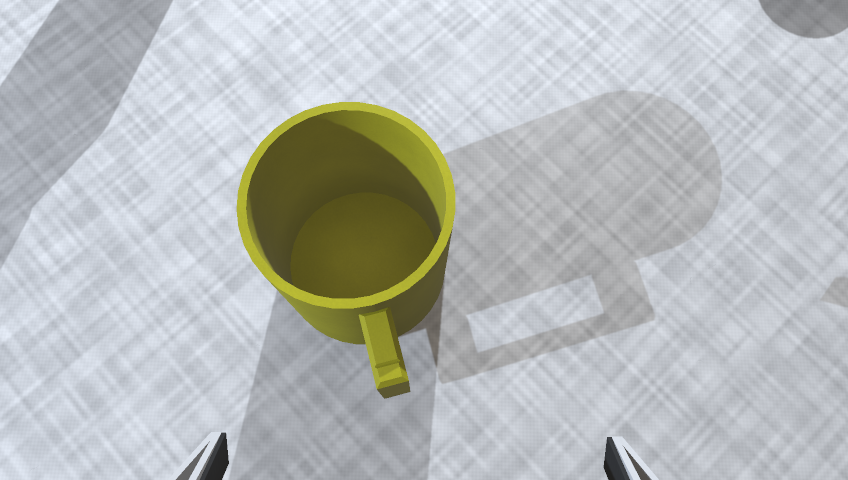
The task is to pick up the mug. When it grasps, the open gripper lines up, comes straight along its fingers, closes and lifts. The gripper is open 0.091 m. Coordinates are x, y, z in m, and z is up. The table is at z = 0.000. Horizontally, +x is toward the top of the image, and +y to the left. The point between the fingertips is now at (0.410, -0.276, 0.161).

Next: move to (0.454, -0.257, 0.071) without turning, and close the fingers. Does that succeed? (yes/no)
yes
